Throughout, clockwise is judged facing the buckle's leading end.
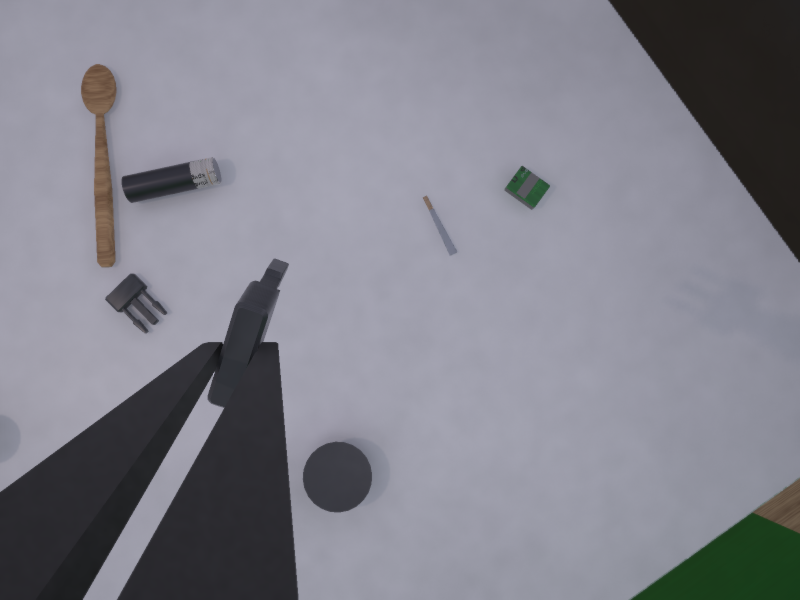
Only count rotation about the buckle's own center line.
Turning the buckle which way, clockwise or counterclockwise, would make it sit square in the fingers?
clockwise
